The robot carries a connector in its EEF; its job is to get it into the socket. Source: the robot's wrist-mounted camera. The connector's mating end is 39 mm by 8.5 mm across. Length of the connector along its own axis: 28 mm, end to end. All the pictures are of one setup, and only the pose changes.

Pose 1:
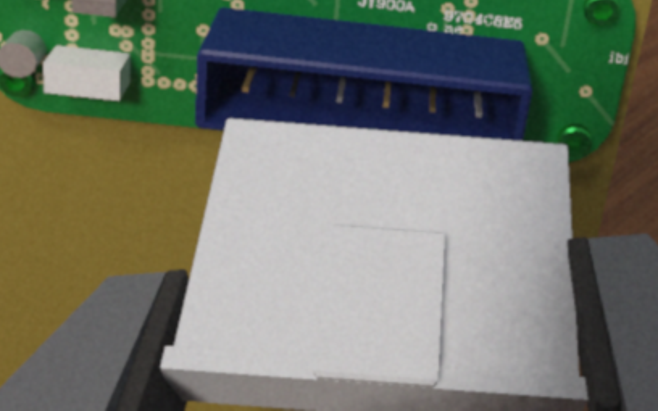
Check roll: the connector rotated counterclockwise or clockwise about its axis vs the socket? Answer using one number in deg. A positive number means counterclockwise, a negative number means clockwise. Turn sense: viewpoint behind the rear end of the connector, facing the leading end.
+3
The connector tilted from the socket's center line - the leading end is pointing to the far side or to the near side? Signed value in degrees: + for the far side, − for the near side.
-24
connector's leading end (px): (396, 149)
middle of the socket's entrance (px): (361, 108)

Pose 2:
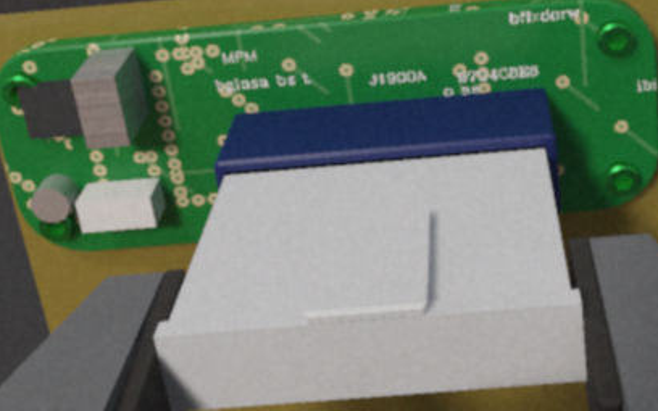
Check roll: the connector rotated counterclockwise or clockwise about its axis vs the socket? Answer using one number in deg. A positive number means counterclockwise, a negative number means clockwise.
0
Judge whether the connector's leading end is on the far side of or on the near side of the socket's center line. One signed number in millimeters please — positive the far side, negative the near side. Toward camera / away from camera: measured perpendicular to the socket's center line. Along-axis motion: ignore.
0
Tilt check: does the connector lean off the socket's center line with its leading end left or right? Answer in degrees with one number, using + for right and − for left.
0
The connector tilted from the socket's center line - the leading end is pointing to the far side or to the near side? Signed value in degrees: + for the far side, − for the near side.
0
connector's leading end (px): (388, 191)
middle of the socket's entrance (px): (388, 190)

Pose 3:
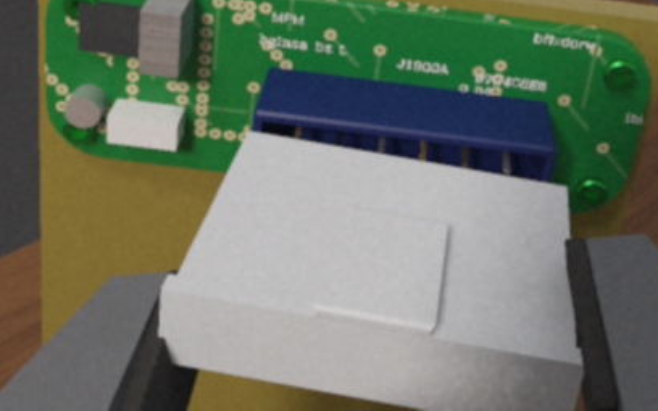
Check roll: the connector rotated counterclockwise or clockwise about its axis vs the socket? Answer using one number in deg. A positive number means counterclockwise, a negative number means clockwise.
0
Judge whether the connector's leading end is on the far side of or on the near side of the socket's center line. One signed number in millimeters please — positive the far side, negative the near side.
-7
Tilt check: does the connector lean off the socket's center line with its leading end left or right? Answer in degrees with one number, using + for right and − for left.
+5
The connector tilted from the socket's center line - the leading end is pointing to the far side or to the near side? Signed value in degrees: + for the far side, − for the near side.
0
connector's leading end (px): (402, 186)
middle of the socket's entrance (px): (401, 165)

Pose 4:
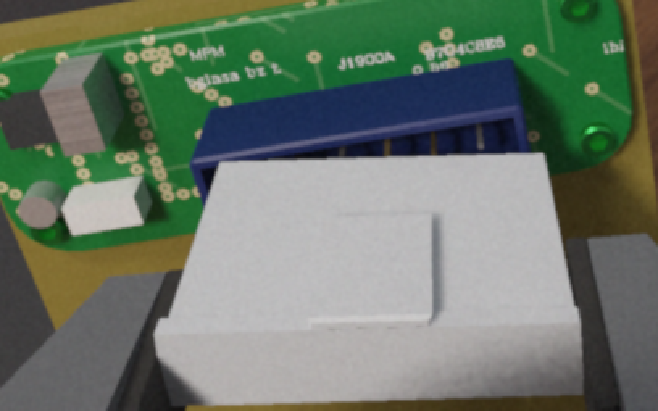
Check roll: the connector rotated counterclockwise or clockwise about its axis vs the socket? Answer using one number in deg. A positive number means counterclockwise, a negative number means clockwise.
-9
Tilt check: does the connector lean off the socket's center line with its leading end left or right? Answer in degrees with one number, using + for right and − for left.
0
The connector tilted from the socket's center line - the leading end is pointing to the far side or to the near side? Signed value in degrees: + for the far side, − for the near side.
0
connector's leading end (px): (383, 185)
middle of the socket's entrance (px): (363, 173)
